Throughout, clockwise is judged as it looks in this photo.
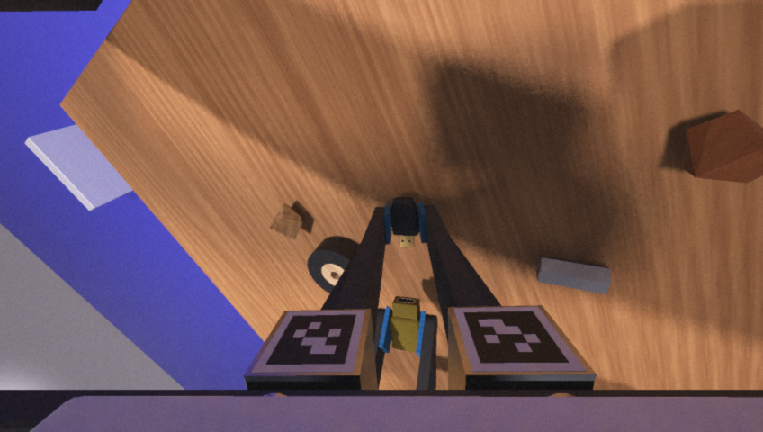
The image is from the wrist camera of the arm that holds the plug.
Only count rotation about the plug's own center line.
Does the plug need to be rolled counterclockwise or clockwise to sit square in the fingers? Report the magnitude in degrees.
17 degrees counterclockwise
